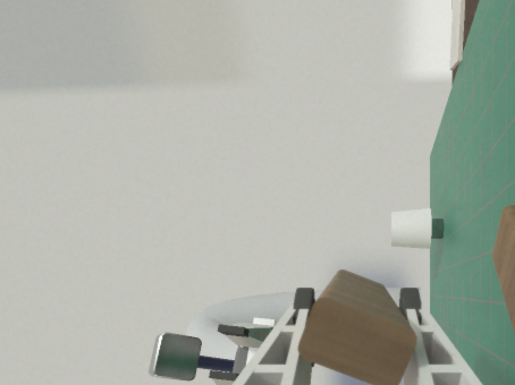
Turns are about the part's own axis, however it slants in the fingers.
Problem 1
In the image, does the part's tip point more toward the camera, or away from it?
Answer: away
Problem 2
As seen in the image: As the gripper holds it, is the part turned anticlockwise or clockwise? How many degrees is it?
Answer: 21° clockwise
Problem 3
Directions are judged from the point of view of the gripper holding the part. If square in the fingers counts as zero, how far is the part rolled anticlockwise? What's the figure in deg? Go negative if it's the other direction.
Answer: -21
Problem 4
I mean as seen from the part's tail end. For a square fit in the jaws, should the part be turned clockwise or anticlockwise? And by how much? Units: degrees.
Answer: 21° anticlockwise
